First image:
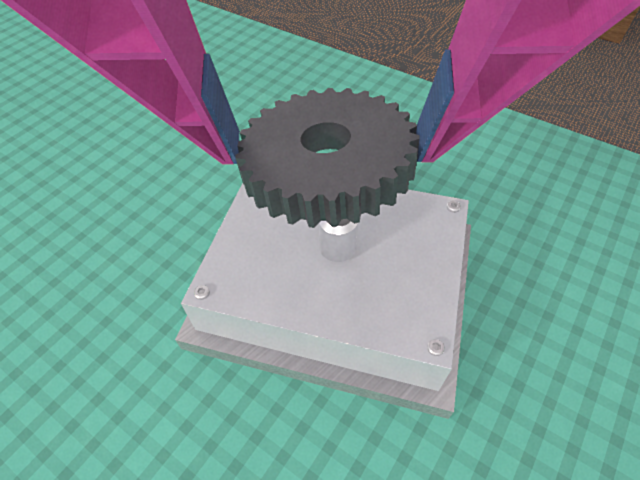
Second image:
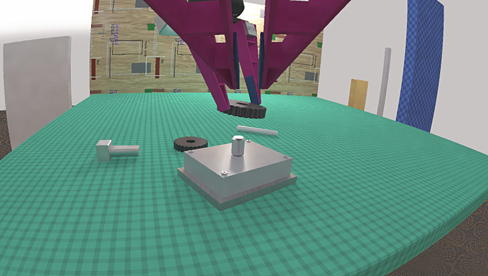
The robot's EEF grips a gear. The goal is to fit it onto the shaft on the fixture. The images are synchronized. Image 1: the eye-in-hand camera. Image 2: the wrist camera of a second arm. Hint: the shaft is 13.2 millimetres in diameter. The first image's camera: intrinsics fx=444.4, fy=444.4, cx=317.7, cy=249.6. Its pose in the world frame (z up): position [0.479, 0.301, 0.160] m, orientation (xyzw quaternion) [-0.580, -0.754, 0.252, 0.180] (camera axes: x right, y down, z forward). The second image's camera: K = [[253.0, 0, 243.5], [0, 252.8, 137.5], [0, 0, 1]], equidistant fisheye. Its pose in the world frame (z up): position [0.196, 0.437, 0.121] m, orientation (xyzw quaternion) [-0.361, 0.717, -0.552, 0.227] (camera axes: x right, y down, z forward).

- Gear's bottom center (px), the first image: [328, 164]
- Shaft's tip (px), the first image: [338, 215]
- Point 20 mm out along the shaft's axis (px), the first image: [339, 171]
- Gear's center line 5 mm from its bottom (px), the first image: [326, 149]
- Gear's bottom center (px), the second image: [240, 112]
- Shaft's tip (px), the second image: [238, 137]
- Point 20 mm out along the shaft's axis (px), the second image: [240, 117]
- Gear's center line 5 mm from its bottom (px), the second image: [241, 108]
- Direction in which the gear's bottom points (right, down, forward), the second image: [-0.17, 0.95, 0.26]
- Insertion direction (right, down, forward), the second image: [-0.07, 0.96, 0.29]
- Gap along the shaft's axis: 24.5 mm
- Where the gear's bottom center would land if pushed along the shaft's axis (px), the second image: [239, 136]
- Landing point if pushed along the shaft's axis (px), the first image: [328, 219]
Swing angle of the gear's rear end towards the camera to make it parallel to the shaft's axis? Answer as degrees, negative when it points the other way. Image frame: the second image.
1
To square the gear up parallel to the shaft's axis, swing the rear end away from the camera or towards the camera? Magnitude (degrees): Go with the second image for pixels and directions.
1° towards
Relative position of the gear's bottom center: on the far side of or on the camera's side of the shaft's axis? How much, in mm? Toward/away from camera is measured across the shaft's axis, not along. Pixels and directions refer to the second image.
3.7 mm to the far side
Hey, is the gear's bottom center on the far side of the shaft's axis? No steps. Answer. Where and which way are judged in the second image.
Yes
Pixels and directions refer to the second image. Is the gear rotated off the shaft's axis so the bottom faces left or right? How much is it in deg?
6° left
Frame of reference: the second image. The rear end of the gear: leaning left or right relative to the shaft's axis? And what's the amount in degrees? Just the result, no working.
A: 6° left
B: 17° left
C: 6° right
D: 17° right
C
